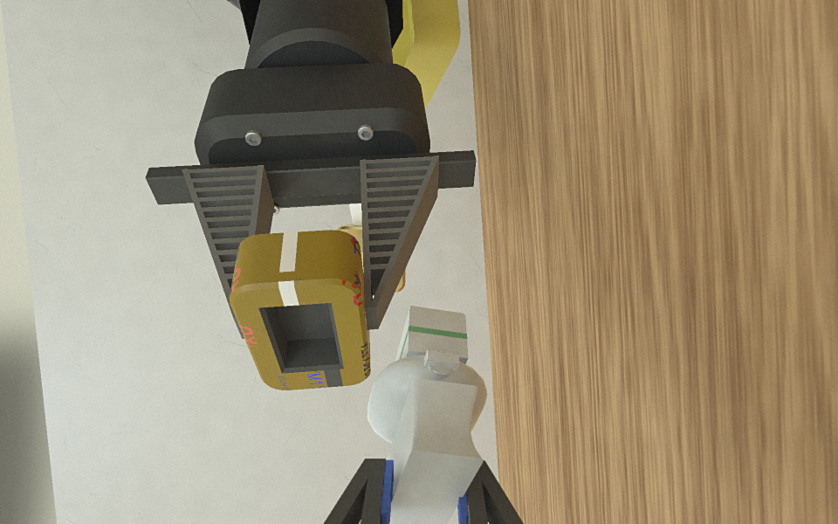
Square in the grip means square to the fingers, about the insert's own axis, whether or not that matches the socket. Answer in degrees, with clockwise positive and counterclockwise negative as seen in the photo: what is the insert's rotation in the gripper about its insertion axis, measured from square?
+11°
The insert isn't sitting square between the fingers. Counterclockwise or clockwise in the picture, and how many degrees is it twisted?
Clockwise, 11°
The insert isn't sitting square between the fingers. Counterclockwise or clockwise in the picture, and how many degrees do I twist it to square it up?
Counterclockwise, 11°
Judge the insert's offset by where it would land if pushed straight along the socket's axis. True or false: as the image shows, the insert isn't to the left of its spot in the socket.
True
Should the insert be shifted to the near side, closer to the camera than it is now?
No
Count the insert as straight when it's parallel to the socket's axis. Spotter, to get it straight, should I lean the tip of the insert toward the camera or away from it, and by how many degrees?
Toward the camera, 5°
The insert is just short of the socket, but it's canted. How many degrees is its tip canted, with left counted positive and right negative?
-6°
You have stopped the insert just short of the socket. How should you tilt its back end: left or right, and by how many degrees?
Right, 6°
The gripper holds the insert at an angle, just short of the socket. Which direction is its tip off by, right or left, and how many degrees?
Right, 6 degrees
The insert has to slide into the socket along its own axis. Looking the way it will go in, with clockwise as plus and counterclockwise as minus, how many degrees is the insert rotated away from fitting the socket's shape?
+11°
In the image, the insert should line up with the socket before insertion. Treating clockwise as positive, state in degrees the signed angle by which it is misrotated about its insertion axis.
+11°
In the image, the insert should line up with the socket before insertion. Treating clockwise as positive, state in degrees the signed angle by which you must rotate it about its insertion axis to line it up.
-11°
